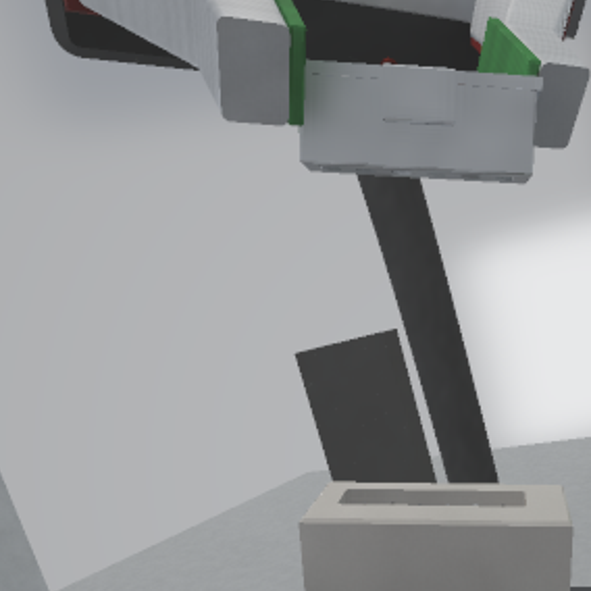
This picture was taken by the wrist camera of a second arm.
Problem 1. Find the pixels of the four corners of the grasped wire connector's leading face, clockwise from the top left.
(298, 161), (533, 175), (526, 184), (308, 171)
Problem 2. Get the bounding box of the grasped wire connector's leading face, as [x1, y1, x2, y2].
[298, 161, 533, 184]
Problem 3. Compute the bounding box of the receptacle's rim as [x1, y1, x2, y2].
[336, 488, 526, 506]
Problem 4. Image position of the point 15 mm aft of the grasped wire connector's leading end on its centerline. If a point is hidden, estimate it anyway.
(419, 78)
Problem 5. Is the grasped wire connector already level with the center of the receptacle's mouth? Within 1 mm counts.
No
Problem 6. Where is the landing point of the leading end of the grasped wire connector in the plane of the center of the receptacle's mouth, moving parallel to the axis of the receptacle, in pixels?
(426, 512)
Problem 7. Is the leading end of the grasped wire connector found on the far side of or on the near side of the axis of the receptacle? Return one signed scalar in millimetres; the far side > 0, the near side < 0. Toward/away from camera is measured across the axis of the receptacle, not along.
-8.2
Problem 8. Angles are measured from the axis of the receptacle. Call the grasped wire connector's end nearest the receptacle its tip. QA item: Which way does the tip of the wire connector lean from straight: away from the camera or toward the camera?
The tip leans 5° toward the camera.
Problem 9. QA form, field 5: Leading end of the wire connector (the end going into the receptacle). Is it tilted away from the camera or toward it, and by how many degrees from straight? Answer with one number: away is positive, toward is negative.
-5°
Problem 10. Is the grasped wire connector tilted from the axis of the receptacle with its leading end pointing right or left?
Left
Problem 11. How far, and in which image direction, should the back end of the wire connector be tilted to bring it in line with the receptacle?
2° to the left
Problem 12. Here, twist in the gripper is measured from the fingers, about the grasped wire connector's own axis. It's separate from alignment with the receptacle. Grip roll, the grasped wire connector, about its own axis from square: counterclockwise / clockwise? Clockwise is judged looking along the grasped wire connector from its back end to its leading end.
Clockwise
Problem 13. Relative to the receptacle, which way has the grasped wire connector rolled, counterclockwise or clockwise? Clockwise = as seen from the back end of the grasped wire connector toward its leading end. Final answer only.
Counterclockwise
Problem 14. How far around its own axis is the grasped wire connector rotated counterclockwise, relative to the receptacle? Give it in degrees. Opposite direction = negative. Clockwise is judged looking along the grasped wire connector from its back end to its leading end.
+6
